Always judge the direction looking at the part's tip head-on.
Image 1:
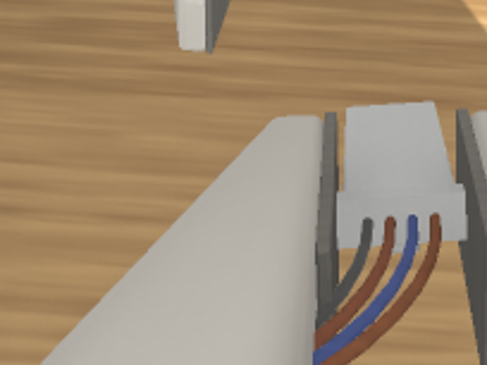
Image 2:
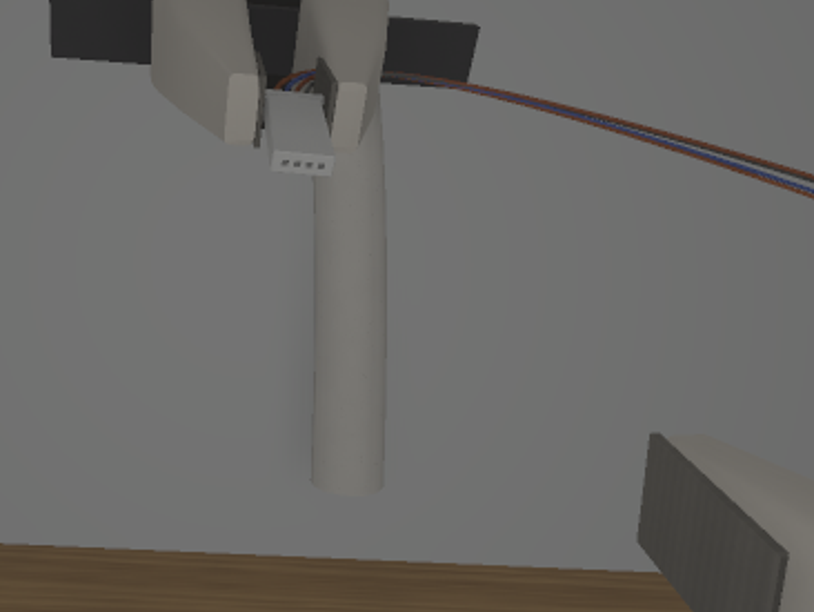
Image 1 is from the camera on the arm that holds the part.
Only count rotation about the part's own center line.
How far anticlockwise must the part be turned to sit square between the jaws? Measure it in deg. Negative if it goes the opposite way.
2
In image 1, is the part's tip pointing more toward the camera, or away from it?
Away
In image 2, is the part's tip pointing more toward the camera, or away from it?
Toward
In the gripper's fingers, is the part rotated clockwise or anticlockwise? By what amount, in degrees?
2° clockwise
